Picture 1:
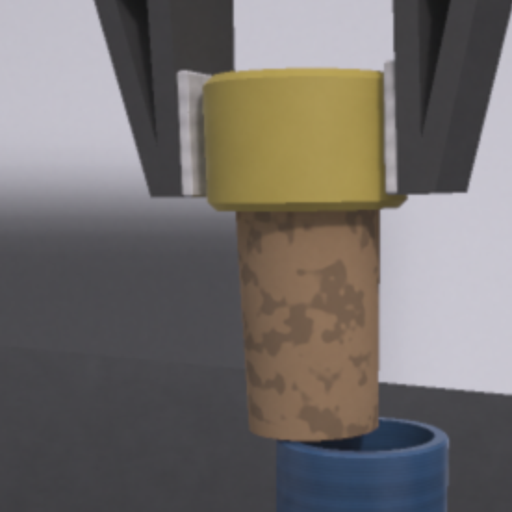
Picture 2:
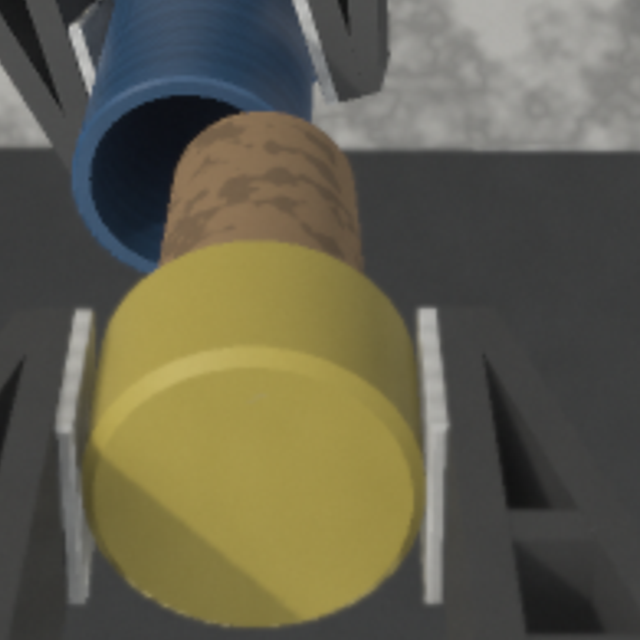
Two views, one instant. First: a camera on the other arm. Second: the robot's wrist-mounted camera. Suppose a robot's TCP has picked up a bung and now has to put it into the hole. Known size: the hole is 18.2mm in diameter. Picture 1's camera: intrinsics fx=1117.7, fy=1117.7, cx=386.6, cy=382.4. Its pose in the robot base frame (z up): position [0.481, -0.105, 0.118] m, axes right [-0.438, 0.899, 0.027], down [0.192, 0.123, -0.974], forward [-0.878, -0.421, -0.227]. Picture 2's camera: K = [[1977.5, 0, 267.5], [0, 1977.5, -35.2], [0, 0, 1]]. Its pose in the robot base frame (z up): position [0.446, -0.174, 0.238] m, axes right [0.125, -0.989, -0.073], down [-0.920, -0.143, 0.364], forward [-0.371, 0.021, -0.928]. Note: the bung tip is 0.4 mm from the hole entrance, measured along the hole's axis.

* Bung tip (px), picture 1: (314, 426)
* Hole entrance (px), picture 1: (362, 434)
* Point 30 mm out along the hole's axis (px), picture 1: (365, 190)
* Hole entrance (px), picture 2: (189, 183)
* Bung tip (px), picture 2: (263, 191)
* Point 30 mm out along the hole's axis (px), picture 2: (157, 382)
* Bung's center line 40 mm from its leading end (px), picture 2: (253, 474)
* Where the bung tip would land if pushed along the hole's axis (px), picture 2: (264, 189)
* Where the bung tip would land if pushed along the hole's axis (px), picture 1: (314, 429)
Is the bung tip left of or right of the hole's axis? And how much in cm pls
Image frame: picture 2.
Right, 0.67 cm
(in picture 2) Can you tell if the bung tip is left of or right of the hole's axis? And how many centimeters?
Right, 0.67 cm
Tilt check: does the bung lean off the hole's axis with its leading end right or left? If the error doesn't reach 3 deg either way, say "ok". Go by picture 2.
ok
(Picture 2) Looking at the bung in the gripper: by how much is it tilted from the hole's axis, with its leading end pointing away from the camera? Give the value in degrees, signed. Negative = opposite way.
1
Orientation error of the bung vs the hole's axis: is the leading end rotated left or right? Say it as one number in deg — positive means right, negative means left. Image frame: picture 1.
2
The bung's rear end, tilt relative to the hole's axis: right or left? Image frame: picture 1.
Left
